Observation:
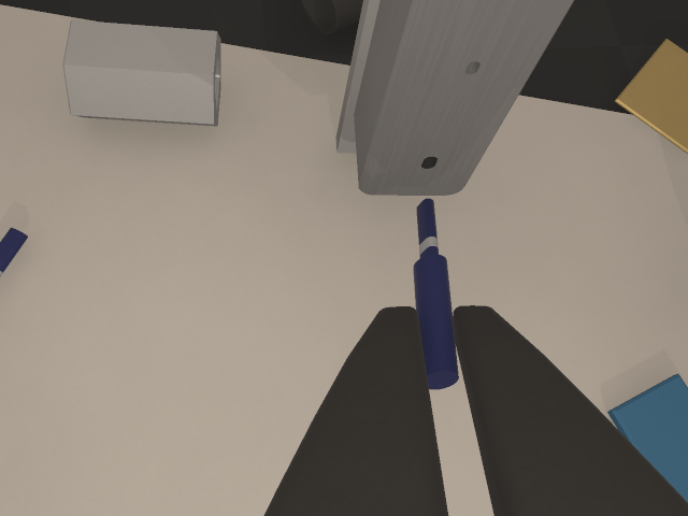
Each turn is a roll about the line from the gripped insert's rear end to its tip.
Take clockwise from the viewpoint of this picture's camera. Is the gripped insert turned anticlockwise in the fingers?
no
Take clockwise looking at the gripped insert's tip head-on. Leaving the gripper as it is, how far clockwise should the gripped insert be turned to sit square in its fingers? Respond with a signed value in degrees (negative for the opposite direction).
31
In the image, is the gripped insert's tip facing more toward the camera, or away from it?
away
